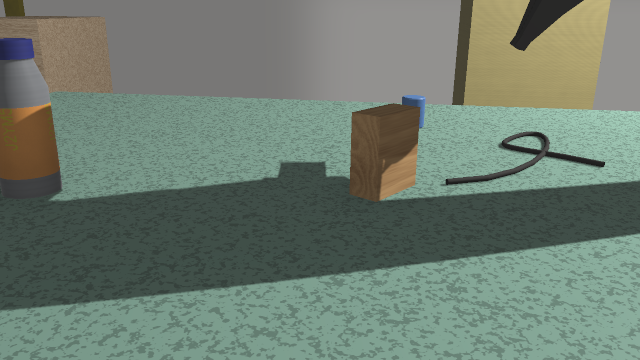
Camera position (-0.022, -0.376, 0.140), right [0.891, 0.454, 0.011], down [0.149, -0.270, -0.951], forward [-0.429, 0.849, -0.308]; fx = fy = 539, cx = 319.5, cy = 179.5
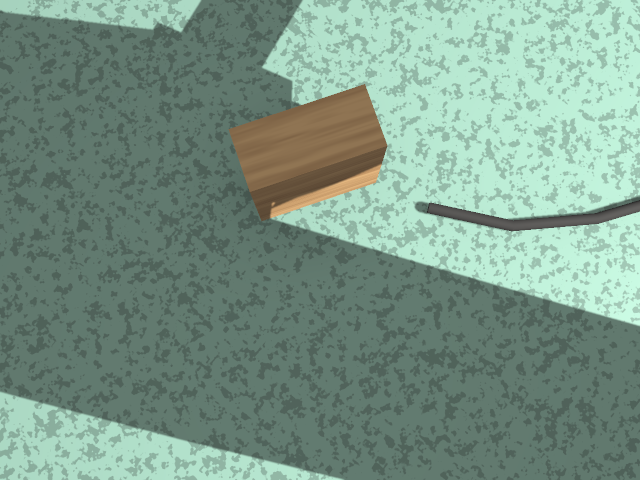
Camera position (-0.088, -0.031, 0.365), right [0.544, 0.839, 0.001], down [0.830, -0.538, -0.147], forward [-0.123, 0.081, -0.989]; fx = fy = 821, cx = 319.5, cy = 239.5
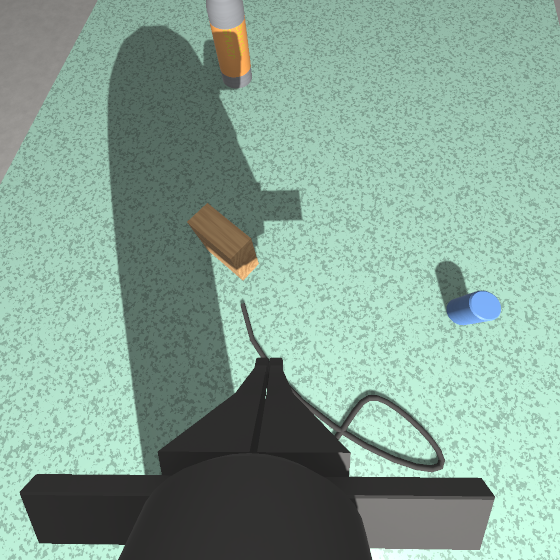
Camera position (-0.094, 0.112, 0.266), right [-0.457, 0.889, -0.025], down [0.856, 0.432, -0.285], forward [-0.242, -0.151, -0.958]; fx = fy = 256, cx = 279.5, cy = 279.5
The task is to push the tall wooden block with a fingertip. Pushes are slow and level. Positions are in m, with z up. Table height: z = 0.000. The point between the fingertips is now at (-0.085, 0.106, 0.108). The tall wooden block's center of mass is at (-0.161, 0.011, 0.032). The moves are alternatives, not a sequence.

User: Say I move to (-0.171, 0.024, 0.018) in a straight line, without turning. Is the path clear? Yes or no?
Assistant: No

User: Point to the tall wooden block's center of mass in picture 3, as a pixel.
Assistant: (226, 245)

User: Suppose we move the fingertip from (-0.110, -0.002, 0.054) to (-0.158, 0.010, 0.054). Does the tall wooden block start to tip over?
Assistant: Yes.

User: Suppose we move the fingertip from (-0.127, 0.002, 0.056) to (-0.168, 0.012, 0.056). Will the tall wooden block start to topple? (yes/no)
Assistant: yes

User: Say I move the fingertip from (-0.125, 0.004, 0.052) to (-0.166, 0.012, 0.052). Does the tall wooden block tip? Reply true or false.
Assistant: true
